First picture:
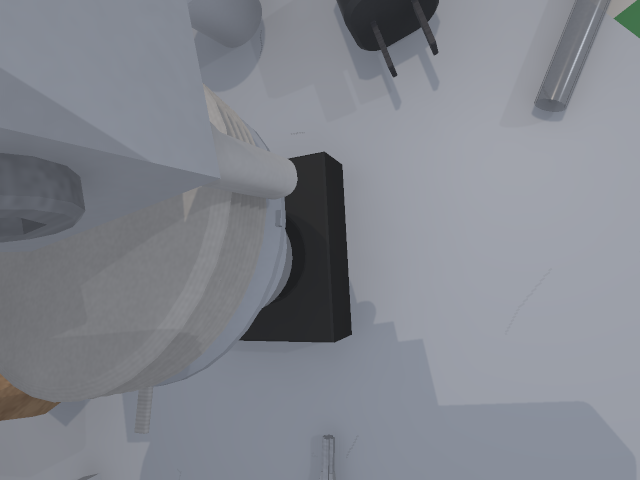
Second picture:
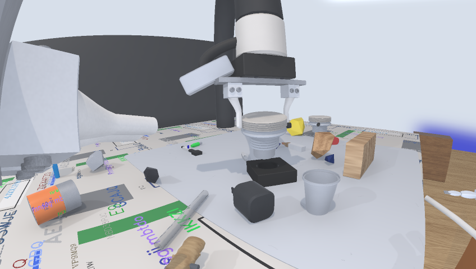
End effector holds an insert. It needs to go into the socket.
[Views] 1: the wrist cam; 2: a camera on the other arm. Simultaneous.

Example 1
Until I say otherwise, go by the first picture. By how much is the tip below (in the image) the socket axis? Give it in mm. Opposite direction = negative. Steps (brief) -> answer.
Tip at (249, 262), socket at (263, 256)
Gap along the axis ≈ 13.7 mm
Pushed straight in, it lands at (274, 263)
Its miss has a component of 6.5 px toward the bottom of the picture
Scale that way ≈ 3.13 px/mm
Offset = 6.5 / 3.13 = 2.1 mm
So: +2.1
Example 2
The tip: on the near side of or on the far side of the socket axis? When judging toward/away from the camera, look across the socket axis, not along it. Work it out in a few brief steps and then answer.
The first picture: tip at (249, 262), socket at (263, 256)
The second picture: tip at (264, 154), socket at (267, 164)
Let g be the gap along the axis, d the offset away from the first picture's camera, and s the offset downward in the first picture
s ≈ 2.1 mm
In the first picture it looks 3.9 mm out along the axis: 0.53 g + 0.85 d - 0.01 s = 3.9
In the second picture it looks 13.3 mm out along the axis: 0.94 g + 0.07 d + 0.33 s = 13.3
Solving: g = 13.7 mm, d = -3.9 mm
So: near side
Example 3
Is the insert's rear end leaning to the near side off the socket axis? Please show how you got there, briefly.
If it were straight, the insert would be seen about 34° from end-on
It's seen about 33° from end-on
Its rear end leans 34 - 33 = 1° to the near side, so its tip points to the far side
So: yes
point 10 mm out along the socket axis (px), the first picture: (245, 254)
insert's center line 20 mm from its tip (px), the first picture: (204, 248)
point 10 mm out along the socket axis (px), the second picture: (267, 157)
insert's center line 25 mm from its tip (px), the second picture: (264, 137)
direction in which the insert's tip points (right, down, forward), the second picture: [0.06, 0.94, 0.33]
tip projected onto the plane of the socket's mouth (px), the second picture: (264, 164)
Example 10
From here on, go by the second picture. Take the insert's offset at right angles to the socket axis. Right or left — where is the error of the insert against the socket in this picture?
Left
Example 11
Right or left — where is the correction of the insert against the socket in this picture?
Right
